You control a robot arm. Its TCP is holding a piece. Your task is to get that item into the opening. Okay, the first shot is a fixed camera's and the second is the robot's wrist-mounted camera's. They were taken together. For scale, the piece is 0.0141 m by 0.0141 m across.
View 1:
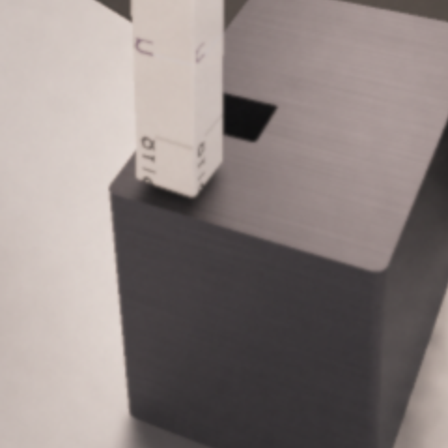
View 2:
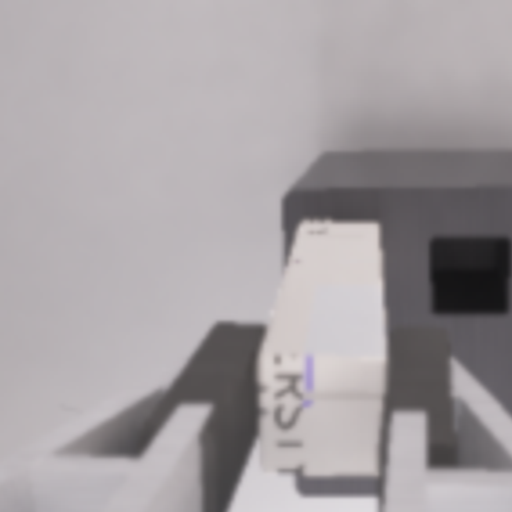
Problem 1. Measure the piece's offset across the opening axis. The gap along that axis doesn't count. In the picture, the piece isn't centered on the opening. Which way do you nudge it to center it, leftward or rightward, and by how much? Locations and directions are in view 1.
Rightward, 13 mm
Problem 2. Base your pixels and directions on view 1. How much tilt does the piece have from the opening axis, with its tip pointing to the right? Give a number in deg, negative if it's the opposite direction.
-2.0
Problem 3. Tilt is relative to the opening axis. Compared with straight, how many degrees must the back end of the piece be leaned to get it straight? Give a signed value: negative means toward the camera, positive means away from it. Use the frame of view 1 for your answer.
-2.4°
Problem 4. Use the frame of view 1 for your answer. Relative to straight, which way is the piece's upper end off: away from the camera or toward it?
Its upper end is off away from the camera.
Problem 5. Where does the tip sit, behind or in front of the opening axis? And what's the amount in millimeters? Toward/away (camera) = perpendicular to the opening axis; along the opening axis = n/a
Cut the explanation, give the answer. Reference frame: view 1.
In front, 20 mm
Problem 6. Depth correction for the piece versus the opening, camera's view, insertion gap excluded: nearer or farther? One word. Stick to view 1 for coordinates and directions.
farther
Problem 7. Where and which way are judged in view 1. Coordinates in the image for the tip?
(179, 169)
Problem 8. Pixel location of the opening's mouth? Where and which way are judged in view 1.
(237, 116)
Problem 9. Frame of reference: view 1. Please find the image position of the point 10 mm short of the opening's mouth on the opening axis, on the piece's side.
(236, 81)
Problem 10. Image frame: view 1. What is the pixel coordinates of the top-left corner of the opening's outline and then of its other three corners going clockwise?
(220, 91), (279, 105), (255, 143), (194, 127)
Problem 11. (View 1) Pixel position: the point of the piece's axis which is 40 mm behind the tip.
(177, 7)
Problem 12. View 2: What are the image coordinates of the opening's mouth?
(470, 275)
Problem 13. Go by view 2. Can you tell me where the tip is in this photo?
(338, 260)
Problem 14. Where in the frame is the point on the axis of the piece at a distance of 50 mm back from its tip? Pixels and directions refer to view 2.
(330, 336)
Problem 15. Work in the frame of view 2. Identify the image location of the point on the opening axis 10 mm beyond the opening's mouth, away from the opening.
(472, 287)
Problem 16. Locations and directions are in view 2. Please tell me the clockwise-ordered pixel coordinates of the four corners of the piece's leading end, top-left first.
(300, 222), (378, 223), (376, 298), (300, 297)
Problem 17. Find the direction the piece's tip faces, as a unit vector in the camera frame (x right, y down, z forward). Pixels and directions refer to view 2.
[-0.04, -0.29, 0.95]
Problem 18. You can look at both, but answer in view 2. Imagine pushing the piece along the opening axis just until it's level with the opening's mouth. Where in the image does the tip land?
(339, 258)
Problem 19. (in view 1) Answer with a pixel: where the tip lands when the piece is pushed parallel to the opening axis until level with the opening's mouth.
(179, 176)
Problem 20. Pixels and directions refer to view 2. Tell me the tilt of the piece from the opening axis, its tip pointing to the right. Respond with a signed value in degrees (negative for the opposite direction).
-3.0
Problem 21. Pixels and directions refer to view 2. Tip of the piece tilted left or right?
Left
